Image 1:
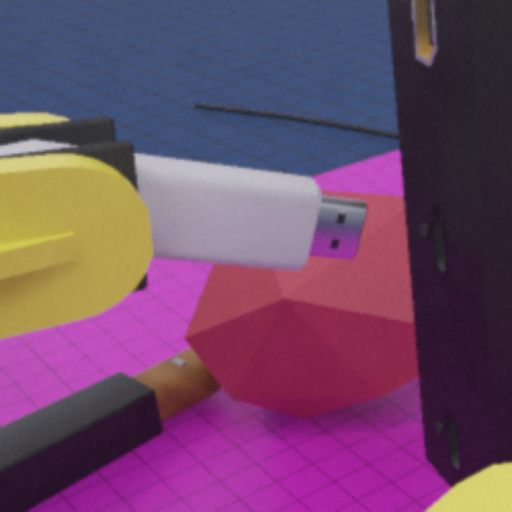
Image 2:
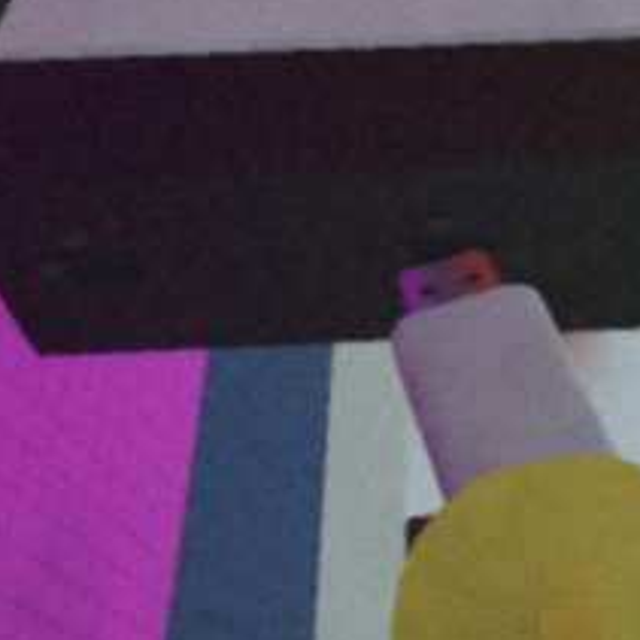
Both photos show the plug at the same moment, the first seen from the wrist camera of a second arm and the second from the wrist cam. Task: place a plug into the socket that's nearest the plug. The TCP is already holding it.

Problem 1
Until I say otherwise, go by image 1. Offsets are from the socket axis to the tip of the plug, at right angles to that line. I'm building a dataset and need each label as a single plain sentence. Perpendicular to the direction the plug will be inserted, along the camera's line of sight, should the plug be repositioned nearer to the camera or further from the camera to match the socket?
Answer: It should be repositioned nearer to the camera.
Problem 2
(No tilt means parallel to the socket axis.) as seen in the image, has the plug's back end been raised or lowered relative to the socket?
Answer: it's been raised.
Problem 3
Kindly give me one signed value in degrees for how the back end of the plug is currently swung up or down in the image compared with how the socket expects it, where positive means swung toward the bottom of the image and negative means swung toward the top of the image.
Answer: -20°
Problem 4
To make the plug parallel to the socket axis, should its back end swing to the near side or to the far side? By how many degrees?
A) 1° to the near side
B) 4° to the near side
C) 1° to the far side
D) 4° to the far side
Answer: D
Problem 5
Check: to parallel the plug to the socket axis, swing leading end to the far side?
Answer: no
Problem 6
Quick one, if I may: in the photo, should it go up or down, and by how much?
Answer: Down, 4 mm
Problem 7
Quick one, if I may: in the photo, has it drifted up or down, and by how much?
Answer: Up, 4 mm
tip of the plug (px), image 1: (359, 230)
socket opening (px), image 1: (439, 241)
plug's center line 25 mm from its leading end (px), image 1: (162, 208)
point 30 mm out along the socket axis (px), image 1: (210, 303)
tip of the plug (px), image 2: (442, 270)
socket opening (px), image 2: (446, 254)
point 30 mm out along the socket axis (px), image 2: (425, 554)
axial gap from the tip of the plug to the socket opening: 8 mm
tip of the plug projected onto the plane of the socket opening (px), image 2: (447, 199)
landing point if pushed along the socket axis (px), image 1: (416, 216)
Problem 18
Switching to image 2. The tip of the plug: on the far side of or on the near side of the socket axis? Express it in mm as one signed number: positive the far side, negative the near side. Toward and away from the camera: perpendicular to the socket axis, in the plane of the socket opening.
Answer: -7
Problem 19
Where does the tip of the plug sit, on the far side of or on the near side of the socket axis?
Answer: near side
